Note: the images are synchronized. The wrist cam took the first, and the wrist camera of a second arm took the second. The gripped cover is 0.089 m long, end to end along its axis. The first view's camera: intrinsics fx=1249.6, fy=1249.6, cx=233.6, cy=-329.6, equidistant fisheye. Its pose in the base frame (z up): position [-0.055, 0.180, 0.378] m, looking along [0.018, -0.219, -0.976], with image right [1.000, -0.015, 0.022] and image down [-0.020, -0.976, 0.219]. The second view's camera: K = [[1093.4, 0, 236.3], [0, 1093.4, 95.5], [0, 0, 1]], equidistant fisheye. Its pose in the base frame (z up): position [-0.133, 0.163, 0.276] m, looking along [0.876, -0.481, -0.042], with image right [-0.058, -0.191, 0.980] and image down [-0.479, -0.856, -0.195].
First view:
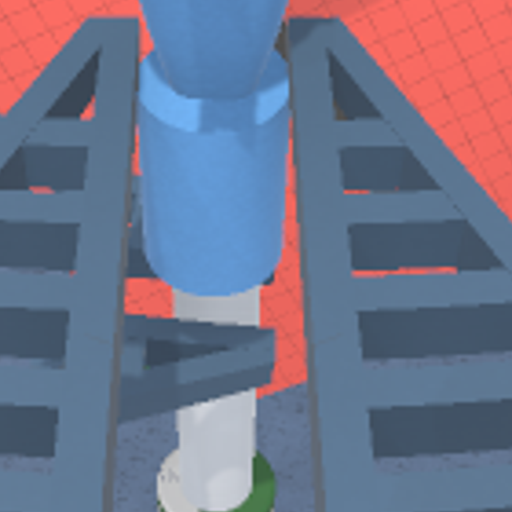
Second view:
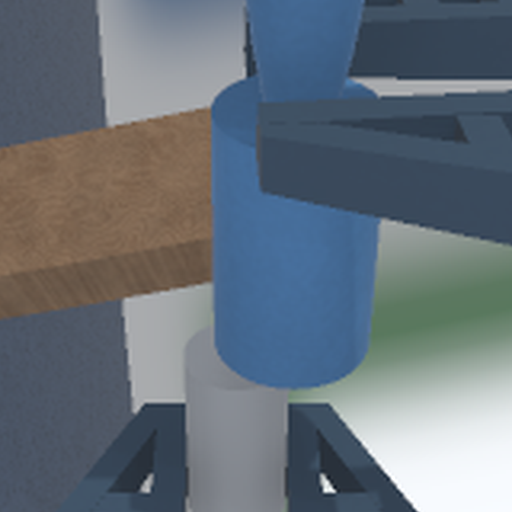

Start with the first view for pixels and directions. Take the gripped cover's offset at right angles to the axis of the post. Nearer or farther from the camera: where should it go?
farther
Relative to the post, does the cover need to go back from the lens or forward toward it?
Back from the lens, 5.1 mm.
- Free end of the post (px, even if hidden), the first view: (216, 221)
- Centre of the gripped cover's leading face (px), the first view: (213, 245)
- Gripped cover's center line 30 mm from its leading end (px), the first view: (213, 35)
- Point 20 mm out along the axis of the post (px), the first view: (217, 92)
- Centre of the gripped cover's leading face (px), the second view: (291, 339)
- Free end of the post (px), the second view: (236, 354)
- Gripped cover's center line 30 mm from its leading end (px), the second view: (301, 48)
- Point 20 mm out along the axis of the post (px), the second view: (236, 175)
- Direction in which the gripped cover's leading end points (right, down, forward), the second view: [0.00, 0.89, 0.46]
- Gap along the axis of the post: 1.9 mm
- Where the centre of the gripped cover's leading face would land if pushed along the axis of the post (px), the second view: (291, 355)
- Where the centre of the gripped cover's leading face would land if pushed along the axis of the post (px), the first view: (213, 257)
